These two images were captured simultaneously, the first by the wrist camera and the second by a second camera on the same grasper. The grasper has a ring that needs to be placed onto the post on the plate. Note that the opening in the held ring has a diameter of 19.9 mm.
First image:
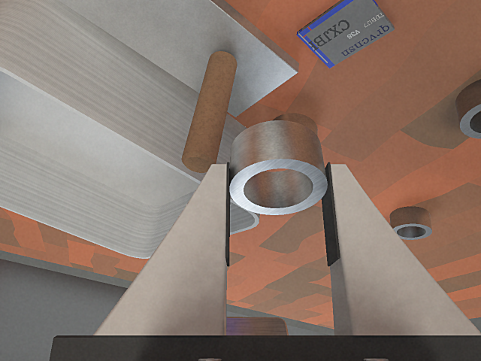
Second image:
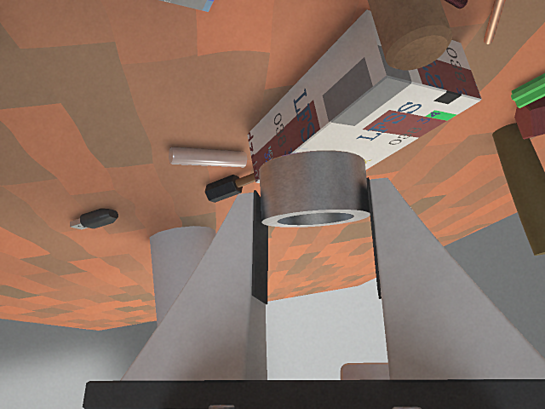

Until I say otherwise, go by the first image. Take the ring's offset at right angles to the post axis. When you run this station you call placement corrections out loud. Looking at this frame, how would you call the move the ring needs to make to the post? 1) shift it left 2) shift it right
1
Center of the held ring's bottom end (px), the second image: (311, 166)
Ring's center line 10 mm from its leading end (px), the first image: (277, 178)
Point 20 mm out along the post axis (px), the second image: (449, 142)
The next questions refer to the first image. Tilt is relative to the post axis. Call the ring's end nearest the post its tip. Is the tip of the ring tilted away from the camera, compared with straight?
Yes
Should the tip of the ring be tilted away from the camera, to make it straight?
No
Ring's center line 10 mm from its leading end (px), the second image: (314, 203)
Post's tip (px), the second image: (420, 53)
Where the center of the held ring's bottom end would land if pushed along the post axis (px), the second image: (305, 140)
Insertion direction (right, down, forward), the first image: [0.14, -0.84, 0.52]
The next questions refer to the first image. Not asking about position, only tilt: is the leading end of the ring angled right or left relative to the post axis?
Left
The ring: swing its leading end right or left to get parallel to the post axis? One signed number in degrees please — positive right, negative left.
8
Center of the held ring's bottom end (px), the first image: (275, 152)
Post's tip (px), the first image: (197, 165)
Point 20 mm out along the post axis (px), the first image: (186, 211)
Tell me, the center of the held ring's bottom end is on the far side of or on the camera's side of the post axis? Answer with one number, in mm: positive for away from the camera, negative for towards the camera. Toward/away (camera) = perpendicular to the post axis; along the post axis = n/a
-28.4
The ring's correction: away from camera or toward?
Away from the camera.
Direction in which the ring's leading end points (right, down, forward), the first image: [0.00, -0.81, 0.59]
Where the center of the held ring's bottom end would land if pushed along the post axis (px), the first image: (277, 132)
